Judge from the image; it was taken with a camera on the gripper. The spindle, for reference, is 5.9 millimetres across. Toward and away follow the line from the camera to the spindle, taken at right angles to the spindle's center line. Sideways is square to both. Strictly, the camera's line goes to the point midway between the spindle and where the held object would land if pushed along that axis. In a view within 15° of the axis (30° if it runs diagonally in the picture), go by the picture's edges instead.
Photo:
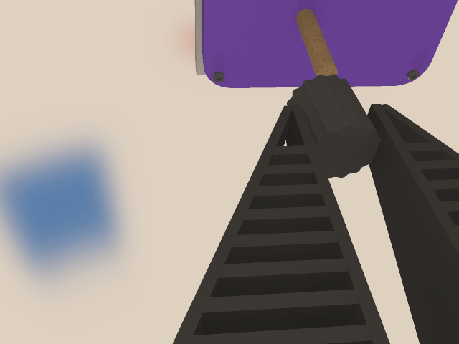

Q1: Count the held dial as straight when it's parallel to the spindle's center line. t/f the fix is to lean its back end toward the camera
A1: true
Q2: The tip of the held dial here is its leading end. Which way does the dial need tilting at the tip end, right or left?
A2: Right
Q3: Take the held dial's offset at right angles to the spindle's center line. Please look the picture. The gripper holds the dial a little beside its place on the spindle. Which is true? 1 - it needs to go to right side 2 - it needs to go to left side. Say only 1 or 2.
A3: 1
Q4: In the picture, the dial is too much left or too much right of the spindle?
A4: Too much left
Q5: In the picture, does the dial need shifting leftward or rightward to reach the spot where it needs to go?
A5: It needs shifting rightward.
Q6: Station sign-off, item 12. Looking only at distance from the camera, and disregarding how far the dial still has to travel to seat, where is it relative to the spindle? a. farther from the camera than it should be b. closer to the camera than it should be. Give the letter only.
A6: b
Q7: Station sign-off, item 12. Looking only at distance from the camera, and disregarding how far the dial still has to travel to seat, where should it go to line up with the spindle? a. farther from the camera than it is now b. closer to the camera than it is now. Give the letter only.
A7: a
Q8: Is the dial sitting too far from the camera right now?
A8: No
